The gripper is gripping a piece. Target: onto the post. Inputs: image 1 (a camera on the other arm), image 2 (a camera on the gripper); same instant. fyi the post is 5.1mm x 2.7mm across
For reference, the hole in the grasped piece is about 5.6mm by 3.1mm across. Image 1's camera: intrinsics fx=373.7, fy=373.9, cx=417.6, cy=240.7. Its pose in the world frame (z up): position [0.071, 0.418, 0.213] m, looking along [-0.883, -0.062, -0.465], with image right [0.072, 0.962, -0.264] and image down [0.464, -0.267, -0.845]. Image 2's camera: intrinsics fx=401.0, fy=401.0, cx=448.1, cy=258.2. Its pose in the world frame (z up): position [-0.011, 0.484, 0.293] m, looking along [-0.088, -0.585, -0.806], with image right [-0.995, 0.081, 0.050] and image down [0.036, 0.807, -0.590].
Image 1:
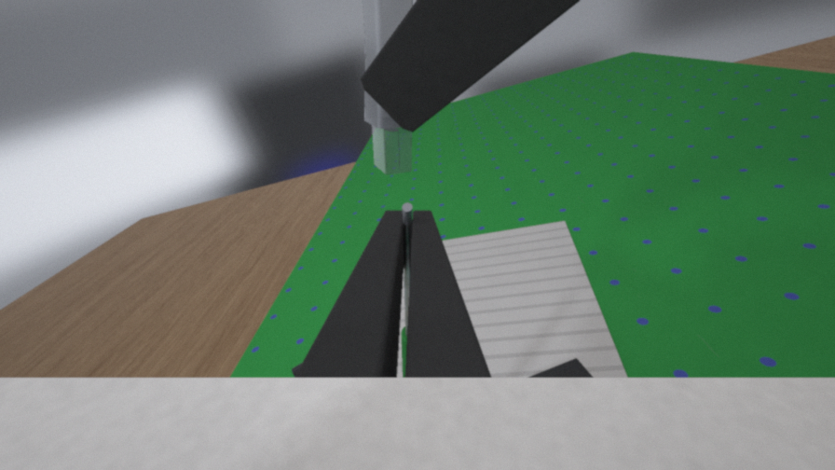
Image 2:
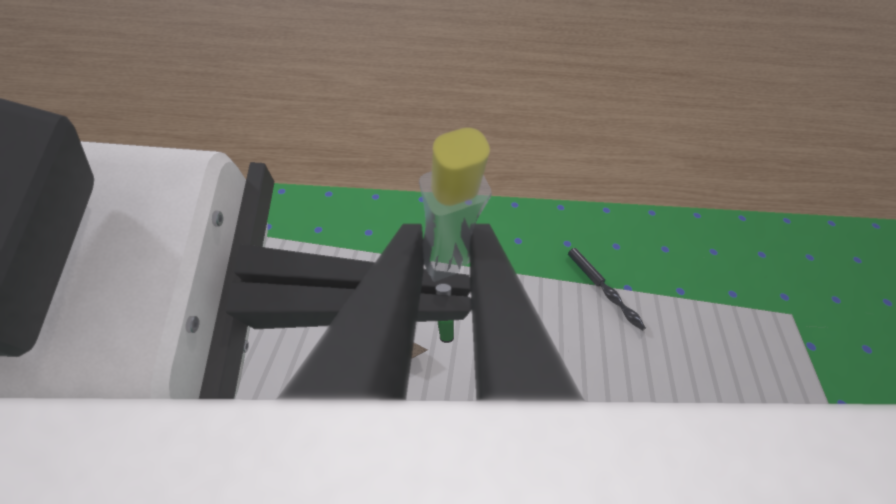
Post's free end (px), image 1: [407, 207]
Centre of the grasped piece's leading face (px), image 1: [392, 168]
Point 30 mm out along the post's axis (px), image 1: [405, 87]
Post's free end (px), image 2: [443, 287]
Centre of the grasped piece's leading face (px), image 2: [442, 267]
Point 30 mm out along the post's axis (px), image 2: [441, 256]
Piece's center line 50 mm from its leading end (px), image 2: [455, 186]
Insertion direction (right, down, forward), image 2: [0.01, 0.36, 0.93]
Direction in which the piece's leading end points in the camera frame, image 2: [-0.07, 0.36, 0.93]
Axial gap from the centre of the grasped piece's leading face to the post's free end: 11 mm
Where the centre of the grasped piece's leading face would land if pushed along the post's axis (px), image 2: [443, 278]
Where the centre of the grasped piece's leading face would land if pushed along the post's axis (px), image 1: [394, 207]
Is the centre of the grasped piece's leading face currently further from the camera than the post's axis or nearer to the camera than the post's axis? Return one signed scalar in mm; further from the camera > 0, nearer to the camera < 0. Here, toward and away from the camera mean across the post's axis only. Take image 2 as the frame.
+3
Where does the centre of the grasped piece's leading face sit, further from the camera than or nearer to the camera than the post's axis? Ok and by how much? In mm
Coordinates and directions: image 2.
Further, 3 mm
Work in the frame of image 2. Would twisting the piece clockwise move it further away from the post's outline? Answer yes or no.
No
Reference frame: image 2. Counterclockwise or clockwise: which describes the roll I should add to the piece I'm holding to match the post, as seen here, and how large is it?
Clockwise, 23°.
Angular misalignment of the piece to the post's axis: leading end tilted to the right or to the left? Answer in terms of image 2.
Left
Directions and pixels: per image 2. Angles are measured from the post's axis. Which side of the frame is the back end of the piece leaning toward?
Right
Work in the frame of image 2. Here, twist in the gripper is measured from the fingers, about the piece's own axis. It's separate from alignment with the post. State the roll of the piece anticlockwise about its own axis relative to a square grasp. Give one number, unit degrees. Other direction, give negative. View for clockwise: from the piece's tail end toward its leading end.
+23
